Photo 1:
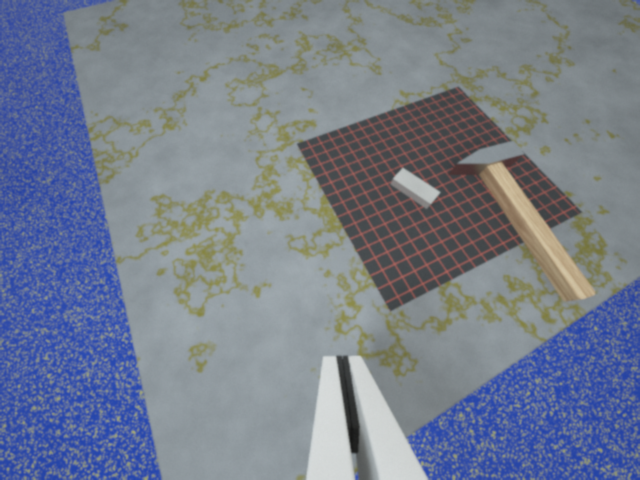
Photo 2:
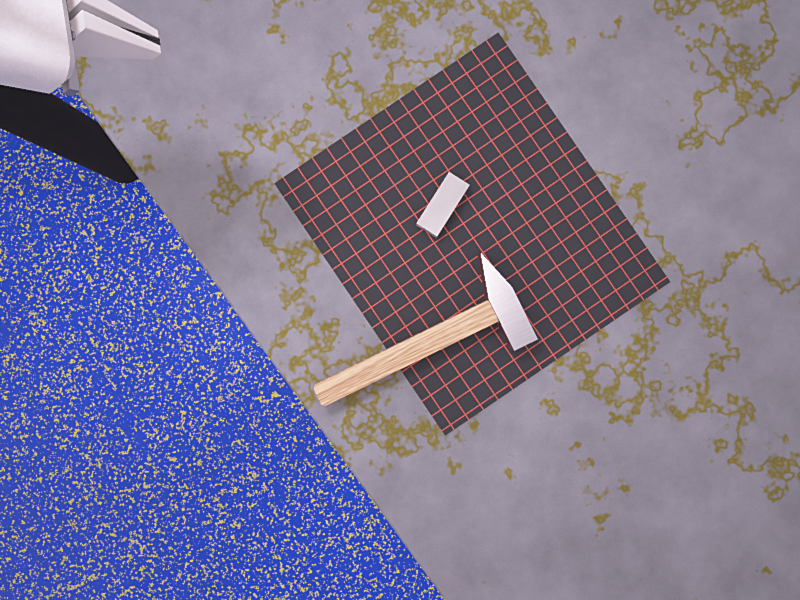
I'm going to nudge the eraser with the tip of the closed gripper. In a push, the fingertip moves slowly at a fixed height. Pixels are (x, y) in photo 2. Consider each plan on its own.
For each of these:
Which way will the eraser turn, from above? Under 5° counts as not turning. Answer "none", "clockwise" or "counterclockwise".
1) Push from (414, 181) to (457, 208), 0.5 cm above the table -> clockwise
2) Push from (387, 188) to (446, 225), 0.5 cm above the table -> counterclockwise
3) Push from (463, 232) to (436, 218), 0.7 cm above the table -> clockwise
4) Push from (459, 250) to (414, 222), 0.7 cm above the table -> clockwise
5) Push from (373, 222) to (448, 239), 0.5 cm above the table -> counterclockwise
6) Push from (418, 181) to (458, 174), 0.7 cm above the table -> clockwise
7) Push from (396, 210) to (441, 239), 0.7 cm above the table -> counterclockwise
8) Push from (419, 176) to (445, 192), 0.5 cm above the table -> clockwise
